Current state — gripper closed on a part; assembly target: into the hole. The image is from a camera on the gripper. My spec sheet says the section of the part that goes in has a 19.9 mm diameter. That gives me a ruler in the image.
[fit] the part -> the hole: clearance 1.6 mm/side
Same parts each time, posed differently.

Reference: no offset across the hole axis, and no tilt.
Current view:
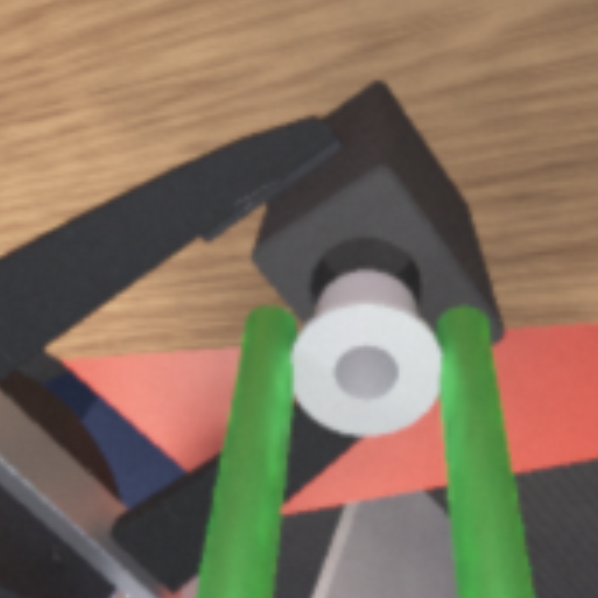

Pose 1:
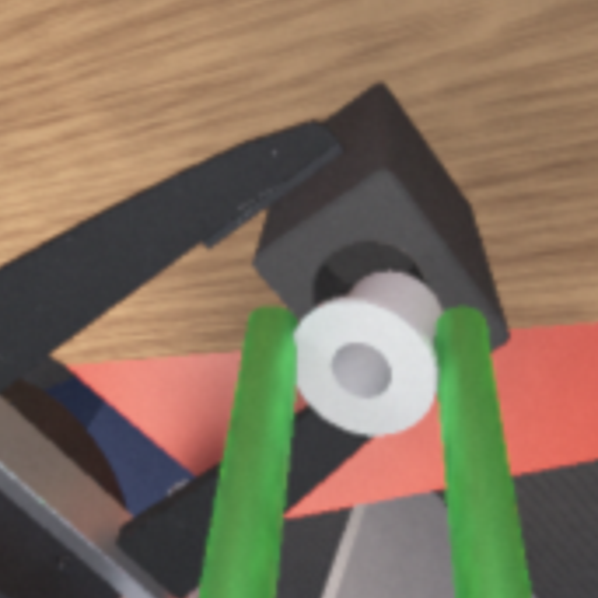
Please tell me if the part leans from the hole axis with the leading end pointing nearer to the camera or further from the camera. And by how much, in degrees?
1° further

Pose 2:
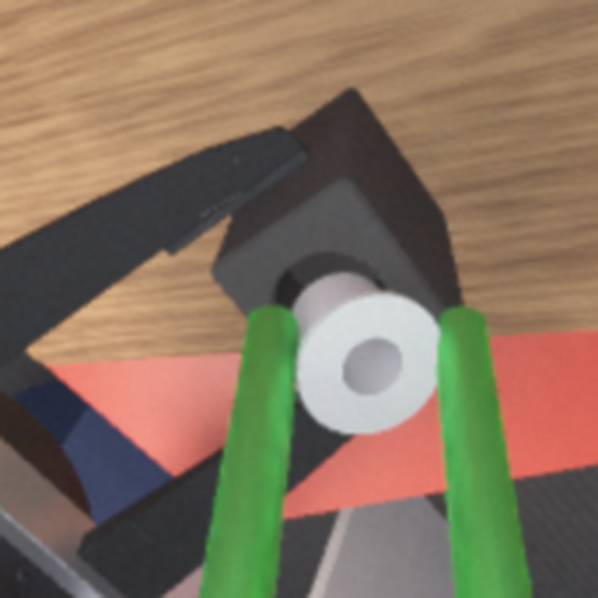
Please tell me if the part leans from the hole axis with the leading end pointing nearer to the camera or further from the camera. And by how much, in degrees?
6° further
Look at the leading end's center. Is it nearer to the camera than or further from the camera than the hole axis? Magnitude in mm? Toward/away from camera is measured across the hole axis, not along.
0.2 mm nearer

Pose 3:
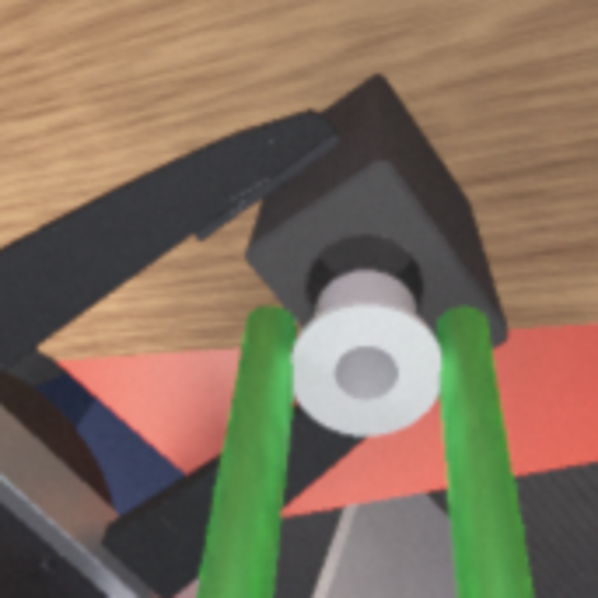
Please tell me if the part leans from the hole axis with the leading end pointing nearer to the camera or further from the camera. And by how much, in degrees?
1° nearer
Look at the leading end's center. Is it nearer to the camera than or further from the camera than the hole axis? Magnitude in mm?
3.0 mm further

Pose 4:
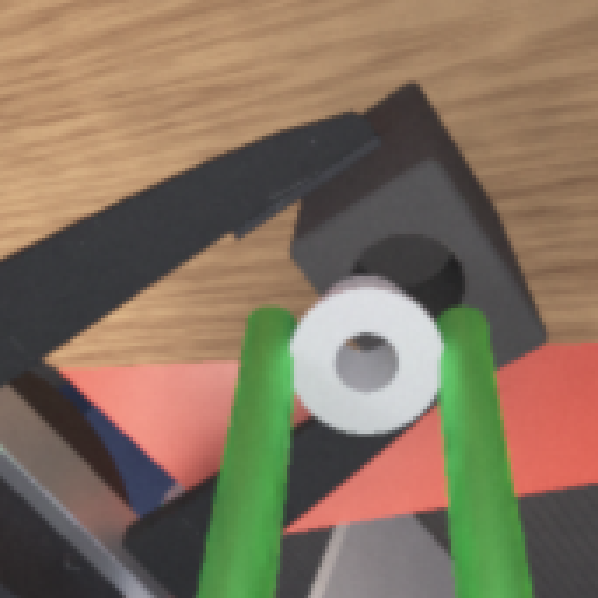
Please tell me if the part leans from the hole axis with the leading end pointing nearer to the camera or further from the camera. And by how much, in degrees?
8° further
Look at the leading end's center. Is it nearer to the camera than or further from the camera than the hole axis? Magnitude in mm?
4.1 mm further

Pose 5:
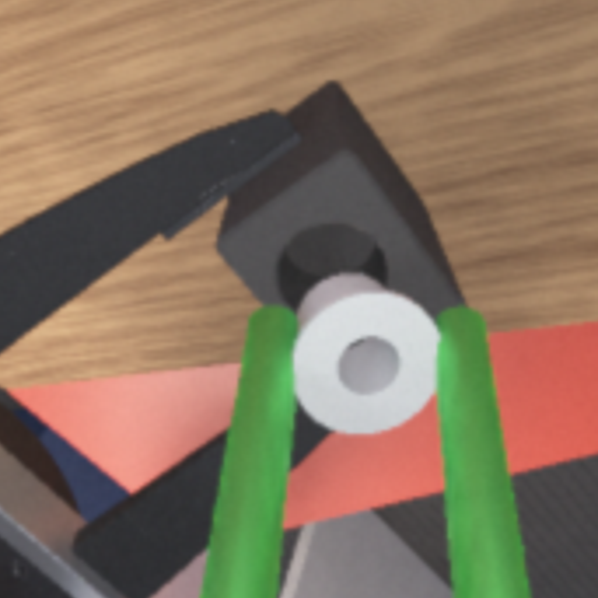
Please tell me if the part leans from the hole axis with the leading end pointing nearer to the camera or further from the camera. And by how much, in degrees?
4° further
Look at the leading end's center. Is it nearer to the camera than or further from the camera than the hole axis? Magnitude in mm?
4.0 mm further

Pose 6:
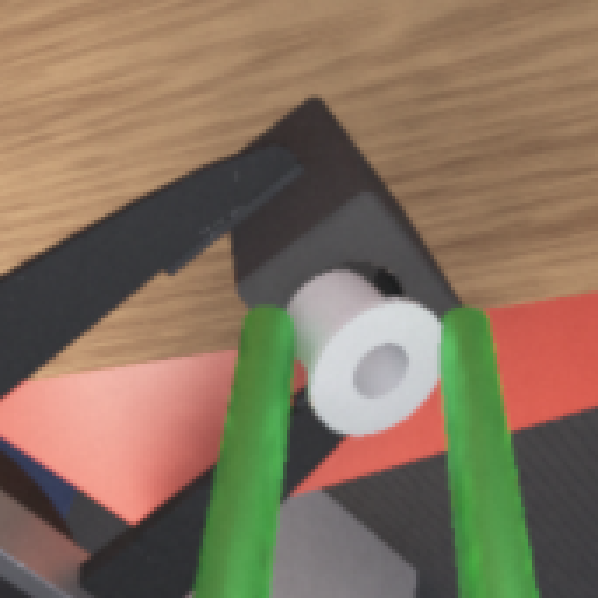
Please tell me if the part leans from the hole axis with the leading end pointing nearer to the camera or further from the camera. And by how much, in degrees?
6° nearer
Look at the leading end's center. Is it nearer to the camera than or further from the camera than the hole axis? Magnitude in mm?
7.4 mm nearer

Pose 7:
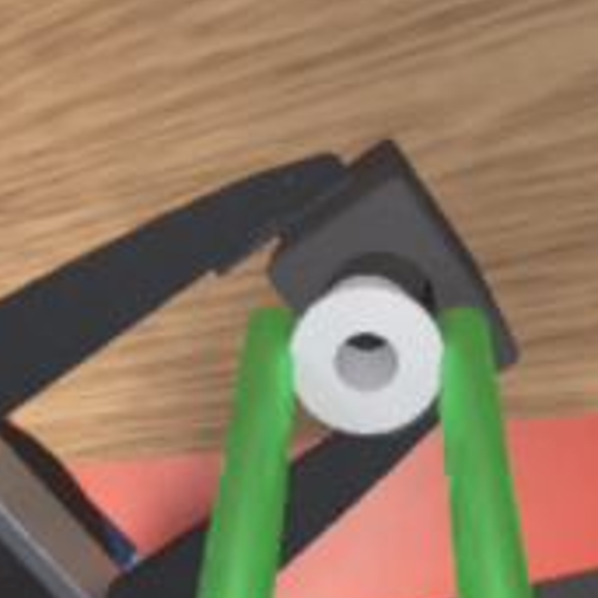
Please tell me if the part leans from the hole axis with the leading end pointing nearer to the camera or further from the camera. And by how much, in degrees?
0°
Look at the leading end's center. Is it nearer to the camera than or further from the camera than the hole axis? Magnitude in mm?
0.4 mm further
